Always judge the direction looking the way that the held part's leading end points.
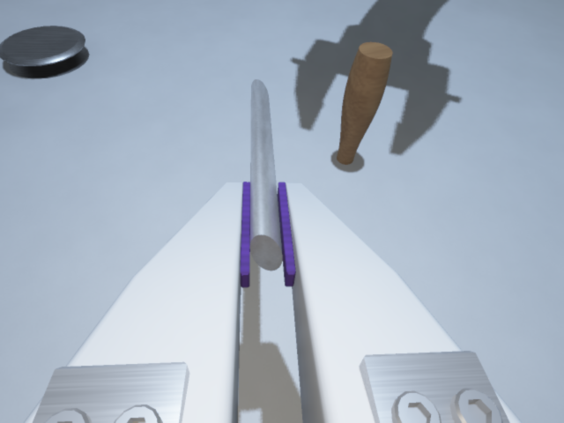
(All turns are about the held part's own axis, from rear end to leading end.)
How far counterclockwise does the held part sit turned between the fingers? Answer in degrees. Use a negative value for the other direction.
16
